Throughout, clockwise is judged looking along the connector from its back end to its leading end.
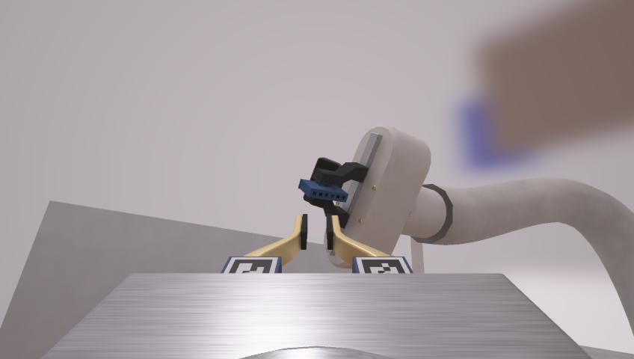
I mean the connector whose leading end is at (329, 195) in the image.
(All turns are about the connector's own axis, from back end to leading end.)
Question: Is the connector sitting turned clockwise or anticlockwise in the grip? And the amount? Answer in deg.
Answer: clockwise, 4°
